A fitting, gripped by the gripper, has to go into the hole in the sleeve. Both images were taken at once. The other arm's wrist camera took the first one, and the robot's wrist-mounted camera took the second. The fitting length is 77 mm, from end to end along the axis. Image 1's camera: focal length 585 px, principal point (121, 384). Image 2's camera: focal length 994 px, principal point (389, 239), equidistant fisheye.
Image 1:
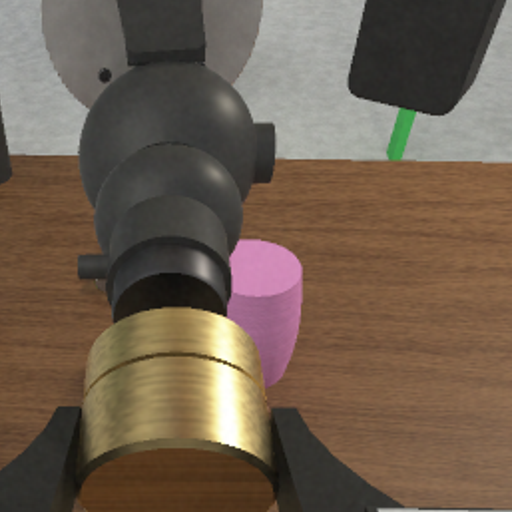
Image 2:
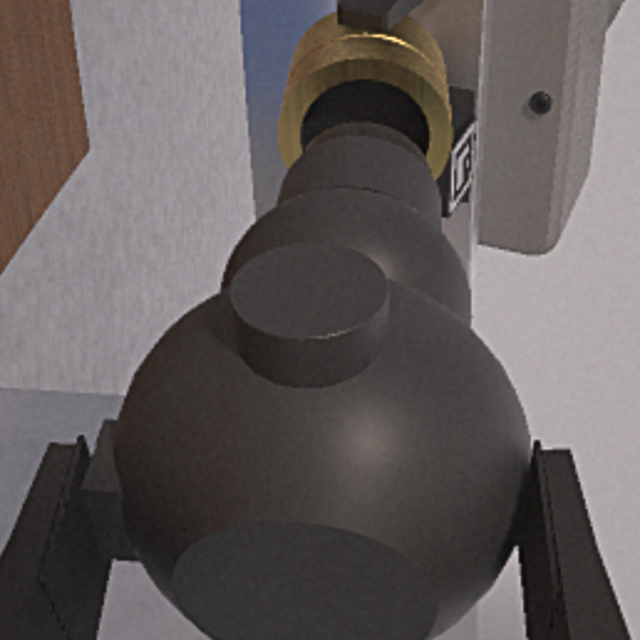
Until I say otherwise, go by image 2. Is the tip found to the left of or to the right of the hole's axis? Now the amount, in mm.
Right, 0.1 mm
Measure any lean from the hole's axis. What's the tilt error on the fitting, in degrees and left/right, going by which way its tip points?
3.1° right
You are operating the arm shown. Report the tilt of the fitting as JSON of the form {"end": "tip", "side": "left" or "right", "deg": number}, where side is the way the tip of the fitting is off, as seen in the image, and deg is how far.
{"end": "tip", "side": "right", "deg": 3.1}
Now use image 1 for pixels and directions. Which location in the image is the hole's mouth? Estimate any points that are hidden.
(172, 370)
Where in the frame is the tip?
(168, 317)
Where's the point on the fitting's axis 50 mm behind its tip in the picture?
(167, 178)
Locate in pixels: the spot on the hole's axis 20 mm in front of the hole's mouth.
(170, 290)
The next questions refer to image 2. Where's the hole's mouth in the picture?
(364, 137)
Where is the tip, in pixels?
(363, 179)
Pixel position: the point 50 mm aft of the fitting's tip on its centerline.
(330, 409)
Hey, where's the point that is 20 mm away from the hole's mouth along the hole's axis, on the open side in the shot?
(362, 203)
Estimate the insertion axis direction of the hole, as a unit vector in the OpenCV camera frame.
[0.00, -0.57, 0.82]
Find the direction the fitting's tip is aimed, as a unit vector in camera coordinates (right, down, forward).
[0.05, -0.56, 0.82]
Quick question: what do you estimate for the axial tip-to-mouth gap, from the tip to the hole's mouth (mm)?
12.5 mm
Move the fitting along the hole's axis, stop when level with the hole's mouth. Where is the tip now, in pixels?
(365, 140)
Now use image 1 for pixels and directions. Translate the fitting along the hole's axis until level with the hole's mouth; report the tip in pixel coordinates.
(170, 370)
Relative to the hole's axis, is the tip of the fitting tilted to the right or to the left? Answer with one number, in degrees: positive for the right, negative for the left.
-0.3
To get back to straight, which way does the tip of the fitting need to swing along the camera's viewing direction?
Away from the camera
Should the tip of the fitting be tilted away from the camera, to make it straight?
Yes
